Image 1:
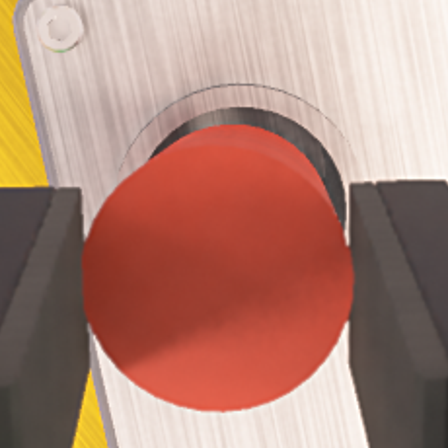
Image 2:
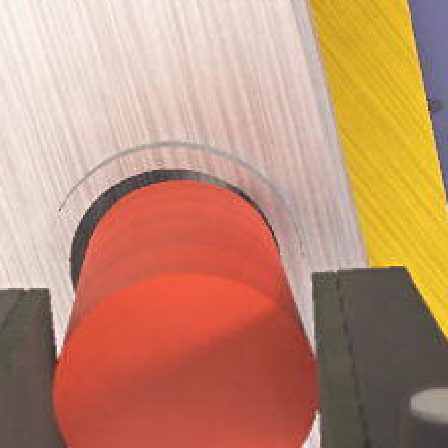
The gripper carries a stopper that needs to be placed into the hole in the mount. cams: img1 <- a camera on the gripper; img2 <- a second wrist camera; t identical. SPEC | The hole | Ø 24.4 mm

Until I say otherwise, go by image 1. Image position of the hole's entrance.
(240, 212)
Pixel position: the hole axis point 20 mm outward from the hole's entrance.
(244, 248)
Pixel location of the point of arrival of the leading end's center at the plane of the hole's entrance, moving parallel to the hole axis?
(232, 217)
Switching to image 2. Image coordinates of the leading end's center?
(182, 272)
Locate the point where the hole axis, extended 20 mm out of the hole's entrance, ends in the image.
(165, 345)
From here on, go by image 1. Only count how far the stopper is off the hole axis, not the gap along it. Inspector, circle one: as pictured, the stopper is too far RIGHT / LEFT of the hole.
Left
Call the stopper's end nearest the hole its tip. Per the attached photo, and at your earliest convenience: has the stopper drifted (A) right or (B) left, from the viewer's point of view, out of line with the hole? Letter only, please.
B
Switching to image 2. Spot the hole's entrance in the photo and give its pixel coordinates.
(176, 269)
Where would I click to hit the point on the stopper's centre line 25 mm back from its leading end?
(187, 373)
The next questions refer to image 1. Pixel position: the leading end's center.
(232, 221)
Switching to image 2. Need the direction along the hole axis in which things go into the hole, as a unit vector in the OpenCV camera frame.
[-0.04, -0.43, 0.90]
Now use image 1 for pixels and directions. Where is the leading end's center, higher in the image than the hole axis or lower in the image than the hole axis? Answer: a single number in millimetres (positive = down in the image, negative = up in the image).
0.6
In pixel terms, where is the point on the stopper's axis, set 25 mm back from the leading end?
(219, 269)
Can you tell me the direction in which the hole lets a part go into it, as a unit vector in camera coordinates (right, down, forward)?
[0.00, -0.16, 0.99]
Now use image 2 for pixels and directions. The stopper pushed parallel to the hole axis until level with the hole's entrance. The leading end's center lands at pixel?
(183, 264)
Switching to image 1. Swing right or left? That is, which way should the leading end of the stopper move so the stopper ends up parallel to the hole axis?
Left
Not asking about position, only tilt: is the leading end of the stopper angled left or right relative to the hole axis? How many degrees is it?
Right, 4 deg
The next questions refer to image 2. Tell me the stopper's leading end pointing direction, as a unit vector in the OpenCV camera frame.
[-0.11, -0.43, 0.90]
